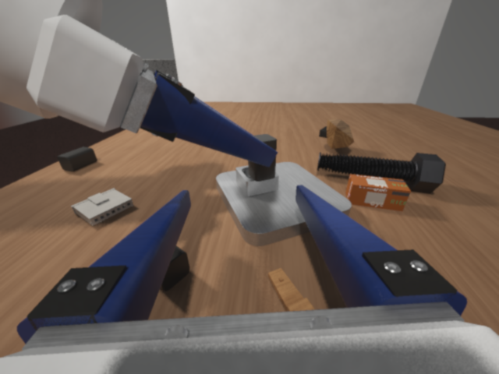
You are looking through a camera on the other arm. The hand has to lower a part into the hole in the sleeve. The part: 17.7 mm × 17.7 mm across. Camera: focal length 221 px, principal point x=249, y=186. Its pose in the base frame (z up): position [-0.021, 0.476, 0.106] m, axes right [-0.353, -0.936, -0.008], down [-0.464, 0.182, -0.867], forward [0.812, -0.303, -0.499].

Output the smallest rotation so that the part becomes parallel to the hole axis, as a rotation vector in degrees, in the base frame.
[0, -1, 0]

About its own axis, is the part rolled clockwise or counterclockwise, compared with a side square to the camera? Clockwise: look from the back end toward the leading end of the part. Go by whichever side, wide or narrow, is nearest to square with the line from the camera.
Counterclockwise

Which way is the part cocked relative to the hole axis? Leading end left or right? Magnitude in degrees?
0°

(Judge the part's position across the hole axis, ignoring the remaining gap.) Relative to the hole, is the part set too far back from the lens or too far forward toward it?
Too far forward toward the lens, 12 mm.

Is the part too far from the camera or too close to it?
Too close to the camera, by 12 mm.

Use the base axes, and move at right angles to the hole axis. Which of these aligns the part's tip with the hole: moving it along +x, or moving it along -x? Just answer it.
+x
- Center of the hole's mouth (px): x=256, y=171
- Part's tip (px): x=261, y=175
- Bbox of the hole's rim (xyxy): [242, 165, 272, 178]
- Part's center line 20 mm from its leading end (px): x=261, y=151
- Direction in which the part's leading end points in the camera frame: [0.02, 0.87, 0.48]
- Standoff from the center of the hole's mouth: 2 mm
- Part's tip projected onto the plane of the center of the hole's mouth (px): x=261, y=178
